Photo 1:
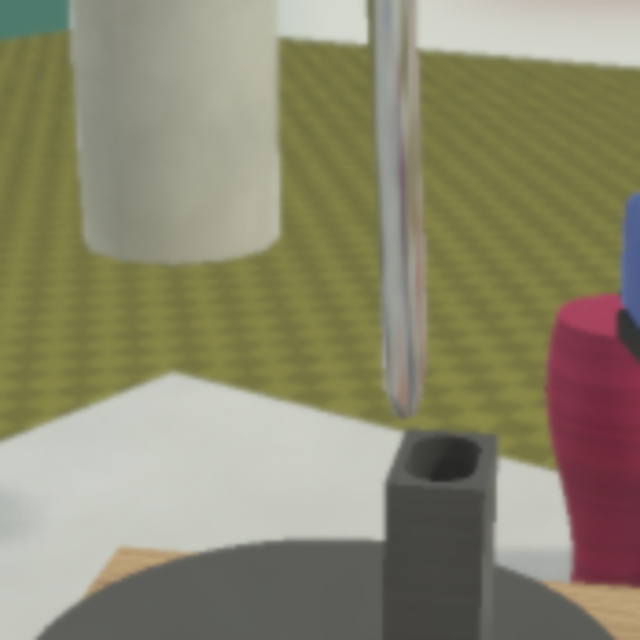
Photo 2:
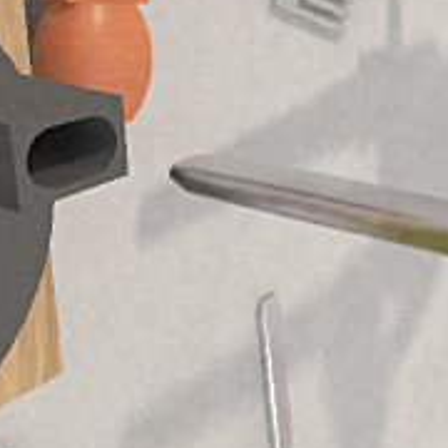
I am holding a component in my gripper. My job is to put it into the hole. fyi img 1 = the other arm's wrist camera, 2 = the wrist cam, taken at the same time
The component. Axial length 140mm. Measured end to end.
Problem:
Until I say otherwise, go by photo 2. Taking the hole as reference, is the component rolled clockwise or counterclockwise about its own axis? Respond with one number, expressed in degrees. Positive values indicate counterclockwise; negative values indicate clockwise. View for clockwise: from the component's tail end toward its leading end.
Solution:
0
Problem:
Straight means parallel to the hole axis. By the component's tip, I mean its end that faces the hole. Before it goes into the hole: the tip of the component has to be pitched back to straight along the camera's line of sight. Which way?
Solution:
Away from the lens
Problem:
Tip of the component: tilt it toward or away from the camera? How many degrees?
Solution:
Away, 7°
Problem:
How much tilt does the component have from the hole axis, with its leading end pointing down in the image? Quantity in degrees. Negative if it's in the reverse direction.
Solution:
2
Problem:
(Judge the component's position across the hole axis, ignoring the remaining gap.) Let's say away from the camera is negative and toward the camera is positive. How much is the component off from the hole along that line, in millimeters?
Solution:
-9.5 mm
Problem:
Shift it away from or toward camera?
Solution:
Toward
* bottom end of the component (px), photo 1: (407, 406)
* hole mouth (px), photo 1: (443, 458)
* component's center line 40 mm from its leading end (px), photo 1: (392, 24)
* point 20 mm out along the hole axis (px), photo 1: (447, 287)
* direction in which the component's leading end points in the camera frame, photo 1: [0.07, 0.87, 0.49]
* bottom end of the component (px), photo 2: (183, 167)
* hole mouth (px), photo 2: (73, 151)
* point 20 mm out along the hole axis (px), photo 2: (189, 183)
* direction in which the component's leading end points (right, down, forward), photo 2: [-0.89, -0.16, 0.42]
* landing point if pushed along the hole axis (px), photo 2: (132, 154)
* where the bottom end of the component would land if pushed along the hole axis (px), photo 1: (406, 488)
